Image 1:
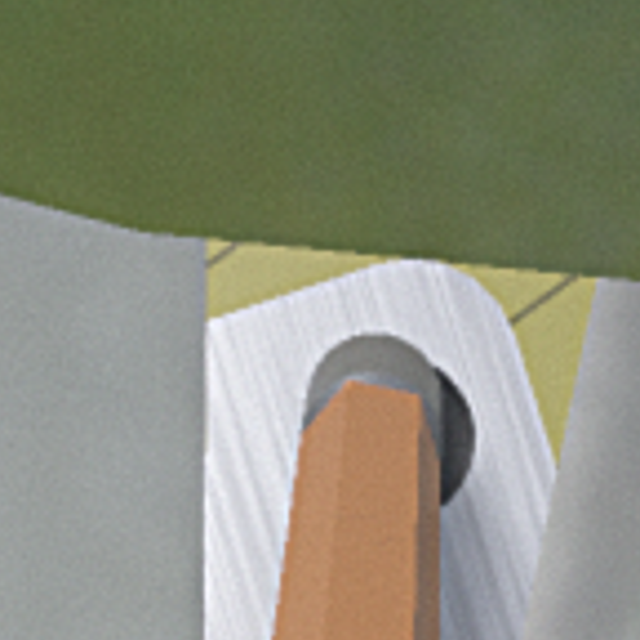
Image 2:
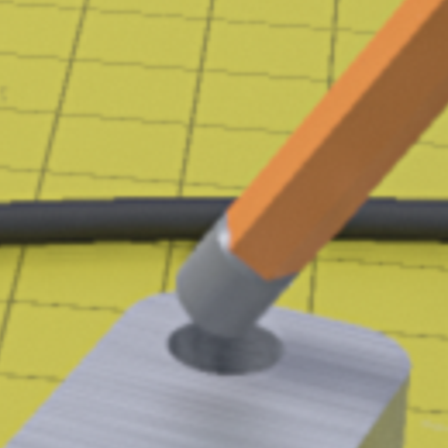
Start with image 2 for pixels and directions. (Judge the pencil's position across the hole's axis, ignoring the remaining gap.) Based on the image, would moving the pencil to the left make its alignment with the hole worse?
Yes
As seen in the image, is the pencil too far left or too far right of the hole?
Too far left
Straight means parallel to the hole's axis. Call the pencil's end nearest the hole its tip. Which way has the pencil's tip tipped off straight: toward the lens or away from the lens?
Away from the lens, by 26.1°.
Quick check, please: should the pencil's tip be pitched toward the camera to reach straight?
Yes
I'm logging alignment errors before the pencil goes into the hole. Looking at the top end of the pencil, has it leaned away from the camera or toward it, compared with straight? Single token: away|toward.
toward
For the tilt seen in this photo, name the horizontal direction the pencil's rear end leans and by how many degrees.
Right, 24.1°
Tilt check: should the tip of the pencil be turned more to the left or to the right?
right
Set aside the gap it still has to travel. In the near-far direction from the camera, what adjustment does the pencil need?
Move it farther from the camera.
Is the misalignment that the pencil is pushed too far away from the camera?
No
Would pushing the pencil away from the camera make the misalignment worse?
No
